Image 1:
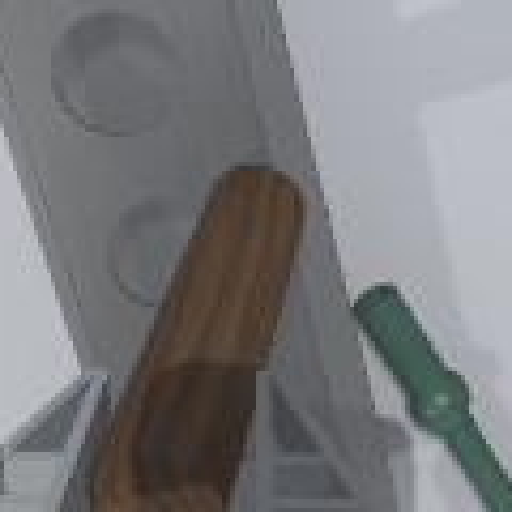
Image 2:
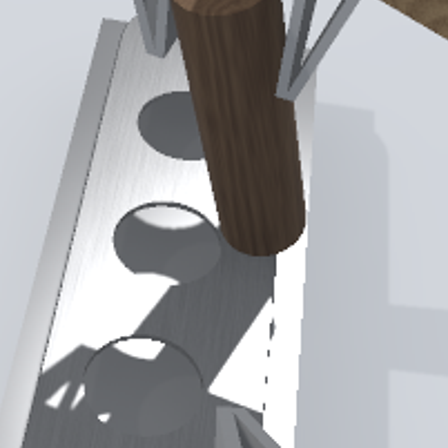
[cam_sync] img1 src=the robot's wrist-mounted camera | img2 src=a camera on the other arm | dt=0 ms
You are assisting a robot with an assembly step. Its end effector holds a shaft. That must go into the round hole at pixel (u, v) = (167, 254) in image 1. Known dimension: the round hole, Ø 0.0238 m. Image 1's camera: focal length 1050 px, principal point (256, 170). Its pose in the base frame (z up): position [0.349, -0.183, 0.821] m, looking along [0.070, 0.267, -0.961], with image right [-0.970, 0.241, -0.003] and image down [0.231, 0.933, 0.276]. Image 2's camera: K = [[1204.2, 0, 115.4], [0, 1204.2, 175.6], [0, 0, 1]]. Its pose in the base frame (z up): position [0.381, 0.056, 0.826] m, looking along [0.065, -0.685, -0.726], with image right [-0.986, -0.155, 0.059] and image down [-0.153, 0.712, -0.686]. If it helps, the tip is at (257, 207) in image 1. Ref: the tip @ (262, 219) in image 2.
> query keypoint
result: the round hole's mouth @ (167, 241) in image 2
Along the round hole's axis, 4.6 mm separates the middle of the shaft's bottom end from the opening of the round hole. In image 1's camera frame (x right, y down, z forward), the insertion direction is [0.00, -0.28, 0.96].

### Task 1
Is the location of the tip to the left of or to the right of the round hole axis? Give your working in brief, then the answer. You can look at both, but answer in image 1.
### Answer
Tip at (257, 207), round hole at (167, 254)
Gap along the axis ≈ 4.6 mm
Pushed straight in, it lands at (257, 200)
Its miss has a component of 81.5 px right
Scale that way ≈ 5.09 px/mm
Offset = 81.5 / 5.09 = 16.0 mm
Final answer: Right
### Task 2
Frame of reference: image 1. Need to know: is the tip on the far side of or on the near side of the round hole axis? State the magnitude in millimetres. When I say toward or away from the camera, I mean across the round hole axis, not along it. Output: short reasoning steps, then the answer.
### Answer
Image 1: tip at (257, 207), round hole at (167, 254)
Image 2: tip at (262, 219), round hole at (167, 241)
Let g be the gap along the axis, d the offset away from image 1's camera, and s the offset to the right in image 1
s ≈ 16.0 mm
In image 1 it looks -12.5 mm out along the axis: 0.36 g + 0.93 d - 0.1 s = -12.5
In image 2 it looks 7.7 mm out along the axis: 0.65 g - 0.7 d - 0.3 s = 7.7
Solving: g = 4.7 mm, d = -13.5 mm
Final answer: Near side, 13.5 mm
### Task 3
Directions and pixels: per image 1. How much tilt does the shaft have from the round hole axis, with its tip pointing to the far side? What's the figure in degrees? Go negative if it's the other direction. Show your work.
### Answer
Tip at (257, 207)
50 mm back along its center line: (198, 376)
If it were straight, that would be at (256, 314)
The difference has a component of 74.4 px to the far side
At about 6.22 px/mm, that's 74.4 / 6.22 = 12.0 mm
Its rear end leans asin(12.0 / 50) = 14° that way, so its tip points to the near side
Final answer: -14
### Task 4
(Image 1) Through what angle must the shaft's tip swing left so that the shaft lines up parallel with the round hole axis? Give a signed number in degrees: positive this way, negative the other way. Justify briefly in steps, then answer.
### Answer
Tip at (257, 207)
50 mm back along its center line: (198, 376)
If it were straight, that would be at (256, 314)
The difference has a component of 48.5 px left
At about 6.79 px/mm, that's 48.5 / 6.79 = 7.1 mm
Its rear end leans asin(7.1 / 50) = 8° that way, so its tip points right
Final answer: 8
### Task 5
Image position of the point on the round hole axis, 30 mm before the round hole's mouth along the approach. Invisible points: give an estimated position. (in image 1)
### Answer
(153, 316)
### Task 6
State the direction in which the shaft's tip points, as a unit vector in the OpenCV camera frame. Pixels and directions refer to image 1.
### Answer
[0.18, -0.47, 0.86]
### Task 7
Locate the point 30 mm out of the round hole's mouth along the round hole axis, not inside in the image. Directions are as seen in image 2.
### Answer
(180, 144)
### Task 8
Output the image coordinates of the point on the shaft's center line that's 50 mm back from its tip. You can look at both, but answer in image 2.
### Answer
(238, 72)
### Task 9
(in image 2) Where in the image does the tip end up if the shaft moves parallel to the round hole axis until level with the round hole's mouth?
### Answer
(259, 233)
